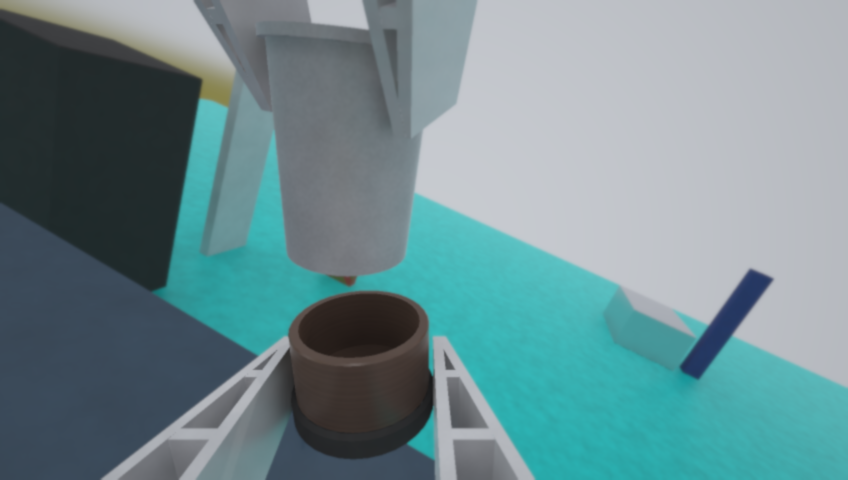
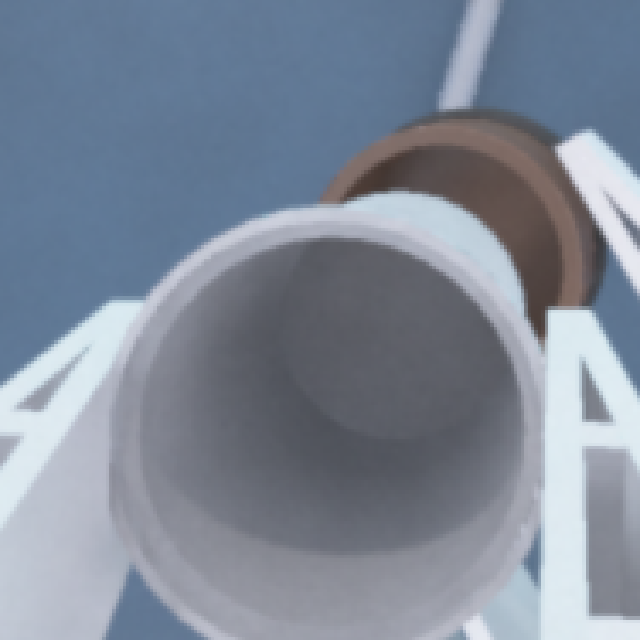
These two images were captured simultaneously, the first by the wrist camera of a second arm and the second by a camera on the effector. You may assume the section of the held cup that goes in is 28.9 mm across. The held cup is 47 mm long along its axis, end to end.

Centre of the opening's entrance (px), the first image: (360, 320)
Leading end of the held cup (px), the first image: (348, 248)
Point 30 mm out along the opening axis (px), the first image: (353, 214)
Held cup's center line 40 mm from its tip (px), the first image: (352, 74)
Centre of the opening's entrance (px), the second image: (441, 267)
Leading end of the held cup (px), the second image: (399, 318)
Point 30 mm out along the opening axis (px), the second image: (385, 312)
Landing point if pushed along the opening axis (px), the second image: (437, 285)
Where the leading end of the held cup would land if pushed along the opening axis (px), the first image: (353, 324)

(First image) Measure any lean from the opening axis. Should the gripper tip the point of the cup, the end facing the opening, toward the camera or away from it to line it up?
Toward the camera

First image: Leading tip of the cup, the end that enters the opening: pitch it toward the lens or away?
Toward the lens

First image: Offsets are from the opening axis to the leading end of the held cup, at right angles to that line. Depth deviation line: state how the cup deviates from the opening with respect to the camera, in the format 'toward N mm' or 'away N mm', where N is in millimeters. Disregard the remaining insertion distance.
toward 1.4 mm

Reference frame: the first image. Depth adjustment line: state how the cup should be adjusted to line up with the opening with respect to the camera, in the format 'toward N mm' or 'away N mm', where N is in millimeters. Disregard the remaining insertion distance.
away 1.4 mm

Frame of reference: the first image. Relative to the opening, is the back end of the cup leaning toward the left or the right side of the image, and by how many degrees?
Toward the right side, 5 degrees

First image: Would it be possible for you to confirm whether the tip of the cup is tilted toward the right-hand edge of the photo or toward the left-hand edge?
It is tilted toward the left-hand edge.

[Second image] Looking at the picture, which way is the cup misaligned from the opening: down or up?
Down

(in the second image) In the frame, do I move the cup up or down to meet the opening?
up
